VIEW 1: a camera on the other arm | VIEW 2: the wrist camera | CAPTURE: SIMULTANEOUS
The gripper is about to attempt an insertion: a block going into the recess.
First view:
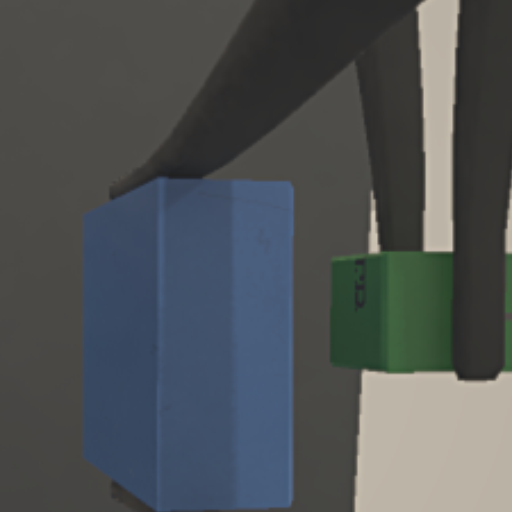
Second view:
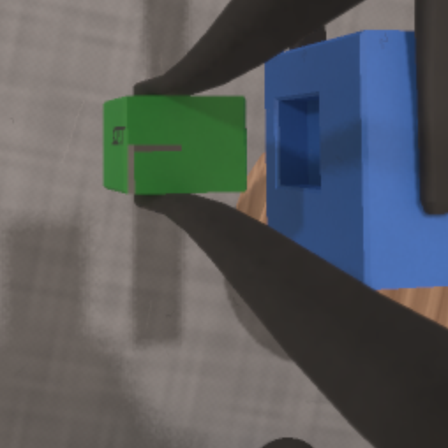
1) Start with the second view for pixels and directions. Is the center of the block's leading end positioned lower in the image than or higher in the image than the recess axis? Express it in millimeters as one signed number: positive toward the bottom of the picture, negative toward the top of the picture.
0.1
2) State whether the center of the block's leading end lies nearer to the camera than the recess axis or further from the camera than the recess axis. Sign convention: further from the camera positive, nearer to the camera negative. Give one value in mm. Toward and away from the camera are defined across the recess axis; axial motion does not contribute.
-8.1
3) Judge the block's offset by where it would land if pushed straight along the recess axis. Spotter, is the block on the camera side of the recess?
Yes
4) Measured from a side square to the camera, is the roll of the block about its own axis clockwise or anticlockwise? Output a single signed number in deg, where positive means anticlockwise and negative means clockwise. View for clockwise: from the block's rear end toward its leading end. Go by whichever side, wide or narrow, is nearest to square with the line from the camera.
0.0
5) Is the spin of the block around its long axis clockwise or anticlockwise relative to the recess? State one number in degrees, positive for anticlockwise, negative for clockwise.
0.0
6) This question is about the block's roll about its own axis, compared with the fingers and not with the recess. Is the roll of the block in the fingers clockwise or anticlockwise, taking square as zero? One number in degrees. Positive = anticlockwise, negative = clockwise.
0.0
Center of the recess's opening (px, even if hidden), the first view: x=238, y=373
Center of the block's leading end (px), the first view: x=354, y=312
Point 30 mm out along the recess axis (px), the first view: x=449, y=371
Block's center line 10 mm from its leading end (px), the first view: x=423, y=312
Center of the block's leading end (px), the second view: x=229, y=144
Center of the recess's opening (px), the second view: x=295, y=142
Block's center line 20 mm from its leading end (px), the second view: x=115, y=145
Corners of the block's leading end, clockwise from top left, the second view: x=214, y=104, x=246, y=100, x=247, y=187, x=215, y=183
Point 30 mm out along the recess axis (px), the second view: x=139, y=144
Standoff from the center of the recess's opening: 16.2 mm
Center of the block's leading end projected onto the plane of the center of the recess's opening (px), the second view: x=317, y=143
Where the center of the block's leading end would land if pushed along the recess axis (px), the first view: x=238, y=311
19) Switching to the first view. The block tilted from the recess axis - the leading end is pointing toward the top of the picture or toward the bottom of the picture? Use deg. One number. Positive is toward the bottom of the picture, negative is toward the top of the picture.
0.0
